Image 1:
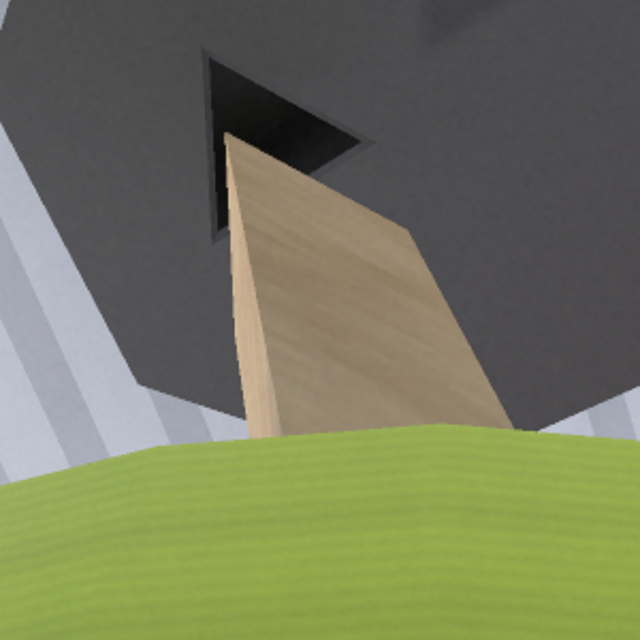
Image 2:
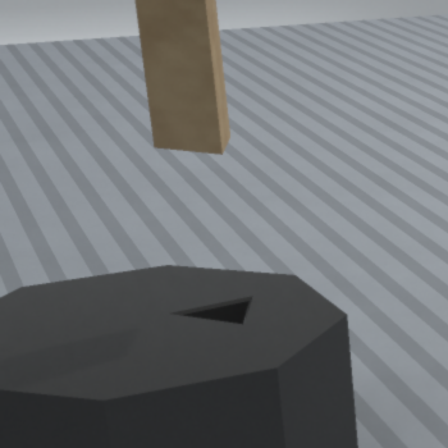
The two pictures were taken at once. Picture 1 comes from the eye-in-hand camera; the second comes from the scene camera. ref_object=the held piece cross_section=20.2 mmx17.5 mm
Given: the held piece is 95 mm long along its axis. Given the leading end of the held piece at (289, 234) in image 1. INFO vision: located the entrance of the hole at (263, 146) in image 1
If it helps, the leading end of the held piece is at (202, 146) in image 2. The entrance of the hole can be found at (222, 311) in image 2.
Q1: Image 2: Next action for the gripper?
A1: It's lined up and straight, so slide it straight in.
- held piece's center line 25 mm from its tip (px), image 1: (310, 306)
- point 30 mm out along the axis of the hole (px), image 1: (280, 203)
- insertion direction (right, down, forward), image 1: [-0.13, -0.43, 0.89]
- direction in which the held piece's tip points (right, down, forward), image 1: [-0.13, -0.43, 0.89]
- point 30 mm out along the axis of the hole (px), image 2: (208, 197)
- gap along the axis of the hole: 43 mm
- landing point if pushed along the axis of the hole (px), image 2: (222, 311)
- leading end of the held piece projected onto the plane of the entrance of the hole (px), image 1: (263, 146)
